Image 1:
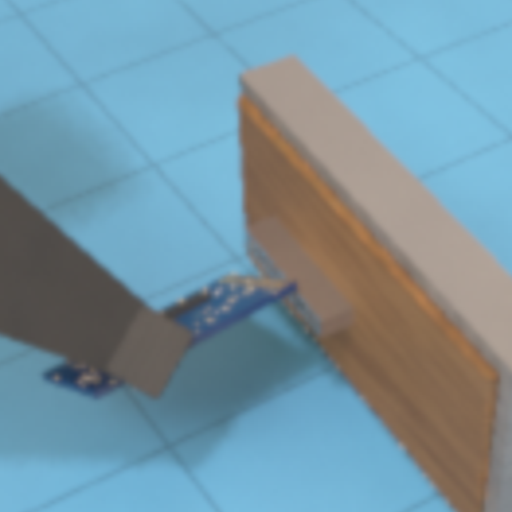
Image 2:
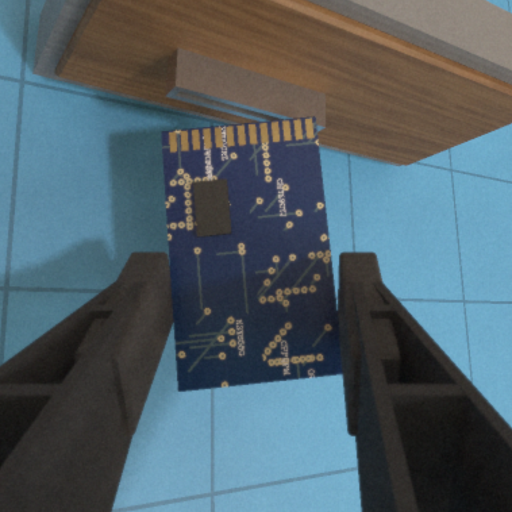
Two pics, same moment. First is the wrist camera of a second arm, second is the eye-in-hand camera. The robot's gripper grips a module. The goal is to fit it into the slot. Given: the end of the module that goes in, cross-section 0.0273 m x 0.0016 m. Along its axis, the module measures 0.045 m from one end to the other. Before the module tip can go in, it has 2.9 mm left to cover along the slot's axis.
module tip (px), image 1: (263,280)
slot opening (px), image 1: (281,281)
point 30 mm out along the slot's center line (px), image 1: (141,338)
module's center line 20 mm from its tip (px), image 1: (177,326)
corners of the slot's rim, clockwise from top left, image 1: (247,236), (317,321), (317,329), (247,243)
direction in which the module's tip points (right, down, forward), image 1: [0.79, -0.44, 0.43]
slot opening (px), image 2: (250,112)
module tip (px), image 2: (238,124)
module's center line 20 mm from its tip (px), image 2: (248,235)
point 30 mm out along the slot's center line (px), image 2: (246,277)
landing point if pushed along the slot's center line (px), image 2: (239,110)
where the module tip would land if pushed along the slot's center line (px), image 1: (276,274)
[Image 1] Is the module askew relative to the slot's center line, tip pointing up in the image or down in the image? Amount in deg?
6° up
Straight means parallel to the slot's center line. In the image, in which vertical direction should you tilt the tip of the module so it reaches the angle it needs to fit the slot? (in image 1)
Down
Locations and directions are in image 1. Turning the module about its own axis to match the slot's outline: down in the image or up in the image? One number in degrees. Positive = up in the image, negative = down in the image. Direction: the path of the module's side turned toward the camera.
-34
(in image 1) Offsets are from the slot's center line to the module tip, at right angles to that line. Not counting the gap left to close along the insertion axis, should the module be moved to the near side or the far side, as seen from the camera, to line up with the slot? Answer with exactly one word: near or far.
near
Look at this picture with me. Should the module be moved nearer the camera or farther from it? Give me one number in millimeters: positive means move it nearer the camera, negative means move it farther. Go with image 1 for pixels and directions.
+2 mm
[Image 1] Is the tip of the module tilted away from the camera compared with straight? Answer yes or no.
yes
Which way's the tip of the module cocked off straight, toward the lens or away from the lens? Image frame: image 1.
Away
